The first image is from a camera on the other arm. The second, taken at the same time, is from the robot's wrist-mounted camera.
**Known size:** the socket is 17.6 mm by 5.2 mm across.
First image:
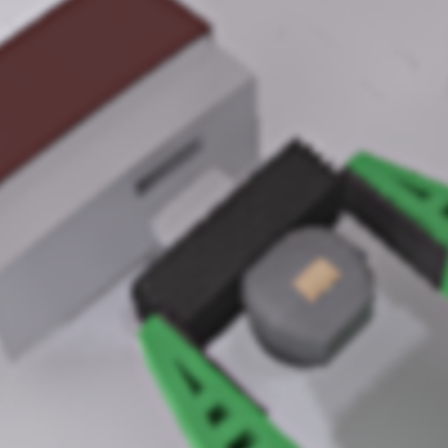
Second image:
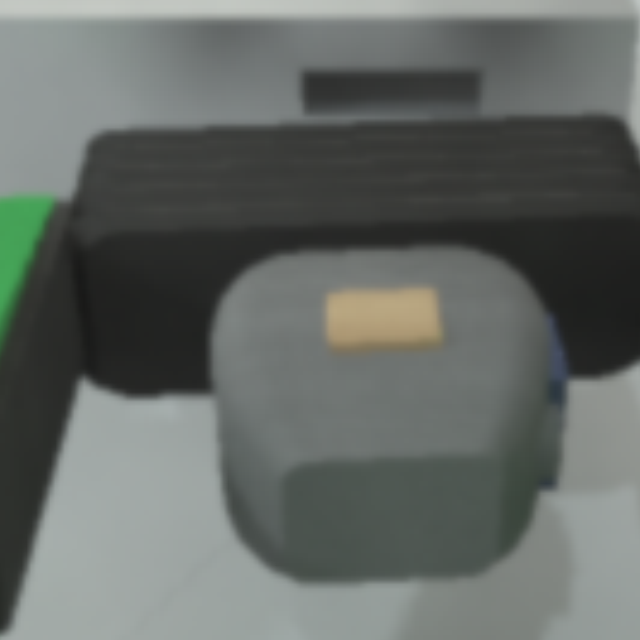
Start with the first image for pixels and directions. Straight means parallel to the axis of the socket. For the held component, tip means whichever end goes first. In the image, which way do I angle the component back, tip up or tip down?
Tip up
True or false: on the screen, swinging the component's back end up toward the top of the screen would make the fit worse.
True
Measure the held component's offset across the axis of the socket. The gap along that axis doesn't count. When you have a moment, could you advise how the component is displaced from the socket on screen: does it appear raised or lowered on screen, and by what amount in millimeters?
Lowered, 3.6 mm
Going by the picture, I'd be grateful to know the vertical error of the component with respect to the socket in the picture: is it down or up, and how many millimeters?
Down, 3.6 mm
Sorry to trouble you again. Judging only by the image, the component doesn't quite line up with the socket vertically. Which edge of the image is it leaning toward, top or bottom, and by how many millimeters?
Bottom, 3.6 mm
